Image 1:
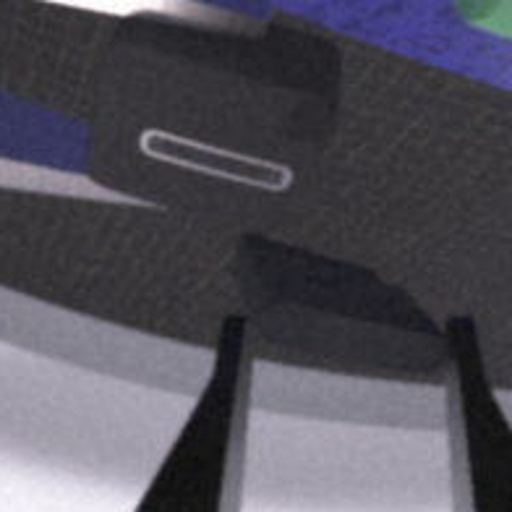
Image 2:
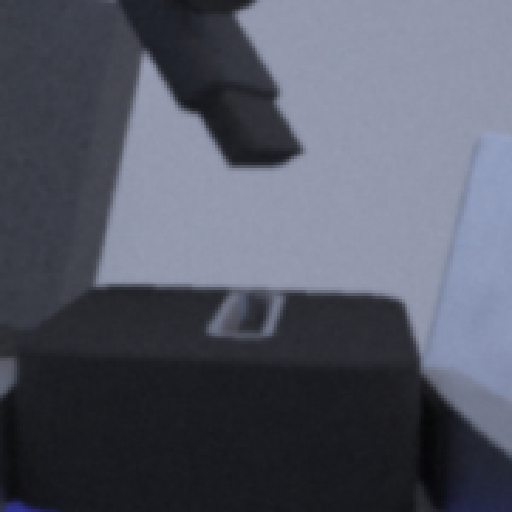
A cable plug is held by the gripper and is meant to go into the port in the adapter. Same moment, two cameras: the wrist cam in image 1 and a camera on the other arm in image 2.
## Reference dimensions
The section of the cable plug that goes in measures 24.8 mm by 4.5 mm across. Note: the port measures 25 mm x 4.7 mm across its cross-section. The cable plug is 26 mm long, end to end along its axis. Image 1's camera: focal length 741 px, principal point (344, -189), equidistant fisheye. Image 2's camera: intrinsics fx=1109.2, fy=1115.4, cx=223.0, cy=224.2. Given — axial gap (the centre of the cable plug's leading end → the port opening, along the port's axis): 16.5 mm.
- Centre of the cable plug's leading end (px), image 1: (306, 262)
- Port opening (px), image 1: (216, 161)
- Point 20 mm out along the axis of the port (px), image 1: (198, 251)
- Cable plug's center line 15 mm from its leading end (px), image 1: (333, 304)
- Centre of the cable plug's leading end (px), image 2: (269, 158)
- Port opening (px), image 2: (249, 312)
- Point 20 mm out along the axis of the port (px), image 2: (253, 134)
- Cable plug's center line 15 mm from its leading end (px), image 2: (210, 59)
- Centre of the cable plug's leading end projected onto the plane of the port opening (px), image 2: (266, 287)
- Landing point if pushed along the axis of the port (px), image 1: (311, 188)
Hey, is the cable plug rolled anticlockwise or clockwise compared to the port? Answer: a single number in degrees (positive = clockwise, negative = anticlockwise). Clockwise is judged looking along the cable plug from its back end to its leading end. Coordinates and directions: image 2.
11
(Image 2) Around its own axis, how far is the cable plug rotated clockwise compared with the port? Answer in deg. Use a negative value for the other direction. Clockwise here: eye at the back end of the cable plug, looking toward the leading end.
11
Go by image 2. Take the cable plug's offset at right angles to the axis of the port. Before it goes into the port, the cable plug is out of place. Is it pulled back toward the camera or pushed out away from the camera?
Pushed out
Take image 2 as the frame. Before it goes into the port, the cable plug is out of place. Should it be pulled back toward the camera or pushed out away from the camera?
Pulled back
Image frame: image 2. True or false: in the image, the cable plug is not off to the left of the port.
True
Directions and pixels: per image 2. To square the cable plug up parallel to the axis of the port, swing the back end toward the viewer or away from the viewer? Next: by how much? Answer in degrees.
13 deg toward
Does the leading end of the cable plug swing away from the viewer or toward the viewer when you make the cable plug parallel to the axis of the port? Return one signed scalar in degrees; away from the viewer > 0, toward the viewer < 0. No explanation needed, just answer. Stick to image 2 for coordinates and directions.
13
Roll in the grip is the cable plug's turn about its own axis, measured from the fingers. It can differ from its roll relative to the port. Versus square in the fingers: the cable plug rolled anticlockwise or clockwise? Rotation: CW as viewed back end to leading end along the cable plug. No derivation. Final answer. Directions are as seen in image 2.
Clockwise
